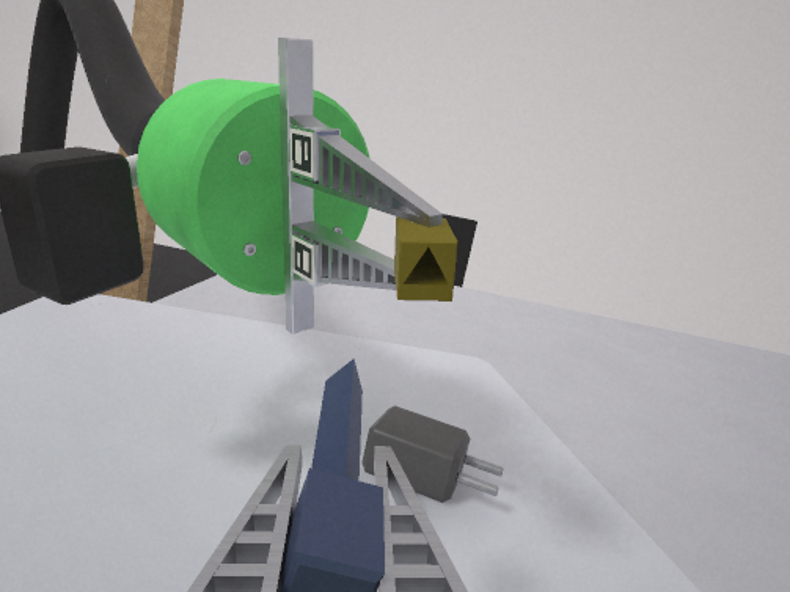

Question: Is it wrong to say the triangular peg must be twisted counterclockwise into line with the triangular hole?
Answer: No
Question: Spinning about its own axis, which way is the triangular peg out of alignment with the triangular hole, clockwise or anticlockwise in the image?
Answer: It's out clockwise.
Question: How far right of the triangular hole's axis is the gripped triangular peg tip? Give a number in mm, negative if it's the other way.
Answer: -21.3
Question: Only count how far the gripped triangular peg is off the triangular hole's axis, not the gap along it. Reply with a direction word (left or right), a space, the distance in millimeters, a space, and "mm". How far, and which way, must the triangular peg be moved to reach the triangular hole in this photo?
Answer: right 21.3 mm
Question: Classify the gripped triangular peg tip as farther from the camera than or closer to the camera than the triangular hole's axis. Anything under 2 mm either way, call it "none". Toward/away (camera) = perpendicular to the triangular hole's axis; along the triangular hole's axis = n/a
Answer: Farther
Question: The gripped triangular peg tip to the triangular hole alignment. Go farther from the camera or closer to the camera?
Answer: Closer
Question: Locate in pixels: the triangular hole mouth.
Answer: (426, 272)
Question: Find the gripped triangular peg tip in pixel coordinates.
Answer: (347, 376)
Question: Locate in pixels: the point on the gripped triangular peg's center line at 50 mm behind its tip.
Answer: (331, 549)
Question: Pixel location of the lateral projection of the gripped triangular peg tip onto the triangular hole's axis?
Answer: (432, 291)
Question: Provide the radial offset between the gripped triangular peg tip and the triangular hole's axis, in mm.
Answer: 30.6 mm
